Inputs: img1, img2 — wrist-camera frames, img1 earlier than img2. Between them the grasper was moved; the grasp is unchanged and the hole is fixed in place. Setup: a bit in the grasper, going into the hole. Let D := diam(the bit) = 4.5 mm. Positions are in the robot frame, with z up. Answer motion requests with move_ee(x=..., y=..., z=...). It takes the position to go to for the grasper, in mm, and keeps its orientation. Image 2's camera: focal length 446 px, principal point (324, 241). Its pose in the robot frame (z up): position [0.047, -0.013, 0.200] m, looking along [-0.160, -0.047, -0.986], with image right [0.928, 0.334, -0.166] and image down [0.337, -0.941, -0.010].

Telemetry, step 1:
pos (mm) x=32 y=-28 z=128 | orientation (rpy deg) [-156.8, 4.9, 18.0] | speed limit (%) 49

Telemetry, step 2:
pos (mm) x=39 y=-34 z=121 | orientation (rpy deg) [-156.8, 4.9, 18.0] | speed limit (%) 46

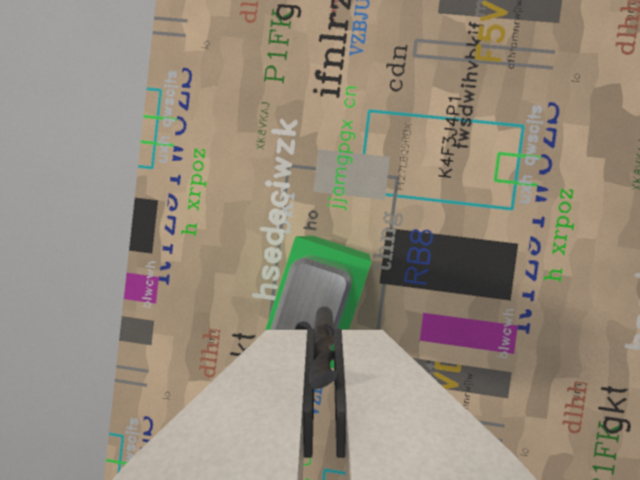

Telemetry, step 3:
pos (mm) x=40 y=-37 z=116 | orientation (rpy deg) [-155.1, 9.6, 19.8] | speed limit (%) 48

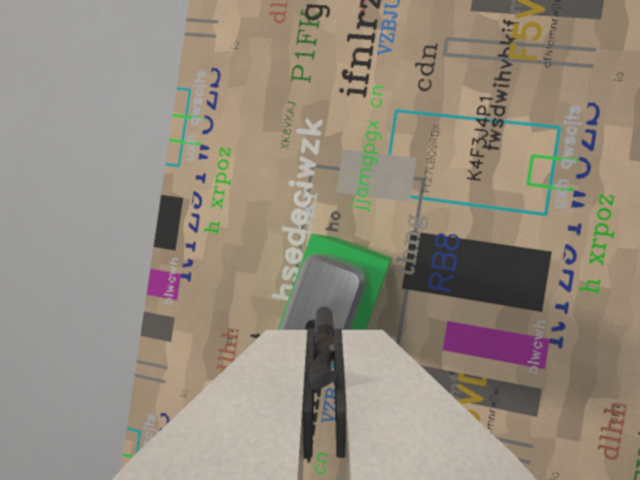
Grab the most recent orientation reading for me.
[-155.1, 9.6, 19.8]

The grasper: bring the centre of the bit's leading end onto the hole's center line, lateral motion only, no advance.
move_ee(x=38, y=-43, z=116)

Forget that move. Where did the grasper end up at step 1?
x=32 y=-28 z=128
